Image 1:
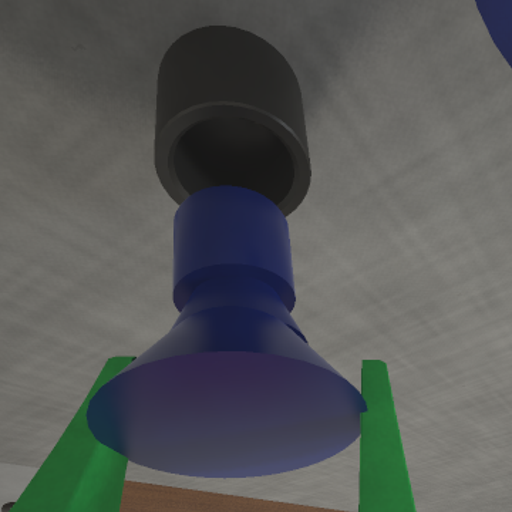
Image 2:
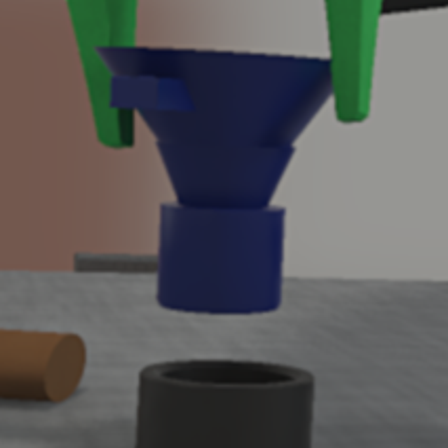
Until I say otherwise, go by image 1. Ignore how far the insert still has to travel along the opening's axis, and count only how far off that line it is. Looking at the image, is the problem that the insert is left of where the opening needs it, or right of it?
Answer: It's left of it.
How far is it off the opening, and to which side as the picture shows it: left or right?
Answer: 1.1 mm to the left
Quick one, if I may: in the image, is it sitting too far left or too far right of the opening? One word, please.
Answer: left
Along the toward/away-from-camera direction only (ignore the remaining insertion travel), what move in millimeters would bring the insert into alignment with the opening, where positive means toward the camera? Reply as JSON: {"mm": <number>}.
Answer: {"mm": 2.2}
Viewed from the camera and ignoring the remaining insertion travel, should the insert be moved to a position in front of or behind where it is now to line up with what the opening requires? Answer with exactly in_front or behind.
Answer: in_front
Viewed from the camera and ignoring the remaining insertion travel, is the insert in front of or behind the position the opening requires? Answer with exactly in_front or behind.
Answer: behind
